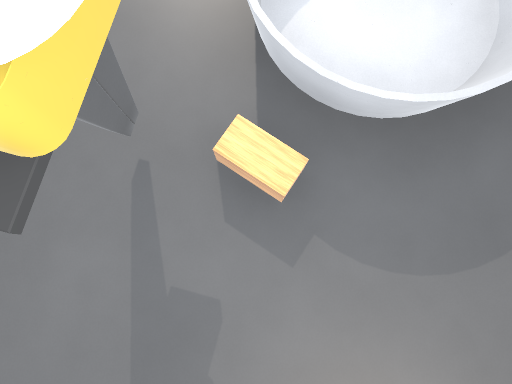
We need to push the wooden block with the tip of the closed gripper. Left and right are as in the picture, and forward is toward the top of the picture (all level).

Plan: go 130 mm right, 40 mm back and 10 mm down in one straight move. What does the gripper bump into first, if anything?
The wooden block
